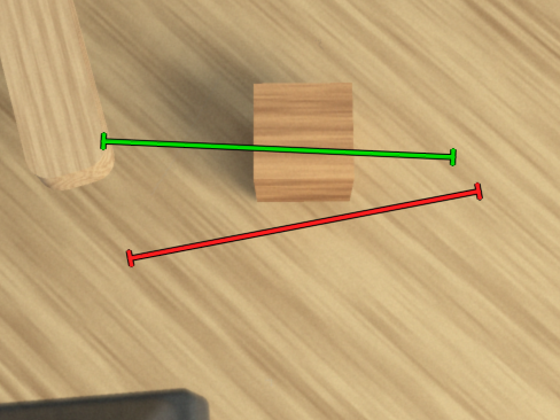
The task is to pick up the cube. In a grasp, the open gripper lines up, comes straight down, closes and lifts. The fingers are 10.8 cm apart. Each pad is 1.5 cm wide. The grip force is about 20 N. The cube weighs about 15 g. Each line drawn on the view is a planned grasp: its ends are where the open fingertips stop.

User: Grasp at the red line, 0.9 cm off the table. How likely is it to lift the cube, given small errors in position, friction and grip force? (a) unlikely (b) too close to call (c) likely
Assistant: a
